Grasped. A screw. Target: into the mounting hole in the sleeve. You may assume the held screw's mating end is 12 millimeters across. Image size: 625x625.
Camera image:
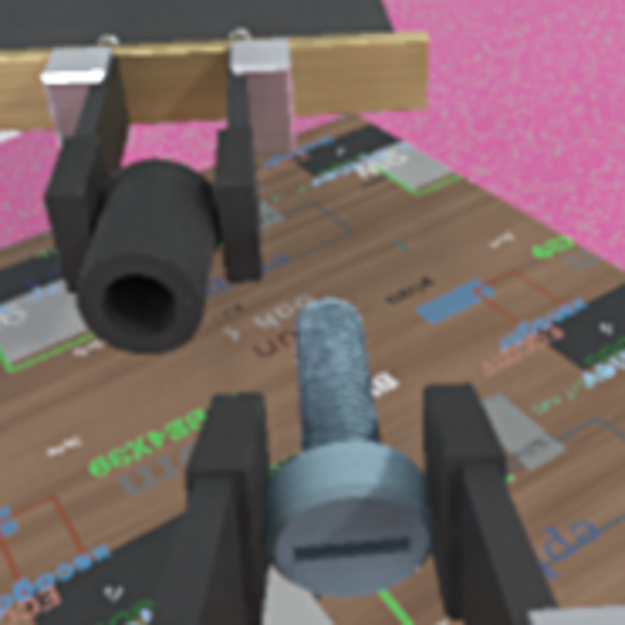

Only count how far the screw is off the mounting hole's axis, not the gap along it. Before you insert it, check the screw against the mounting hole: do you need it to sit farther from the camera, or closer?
Farther

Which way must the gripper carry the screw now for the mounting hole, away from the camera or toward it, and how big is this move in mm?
Away from the camera, 8 mm.

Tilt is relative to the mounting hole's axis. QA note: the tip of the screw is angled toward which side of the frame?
Left

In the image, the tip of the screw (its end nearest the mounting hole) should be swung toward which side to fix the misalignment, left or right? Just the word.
right

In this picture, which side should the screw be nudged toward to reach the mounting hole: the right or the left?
It should be nudged toward the left.

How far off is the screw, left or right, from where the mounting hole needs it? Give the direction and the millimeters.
33 mm right
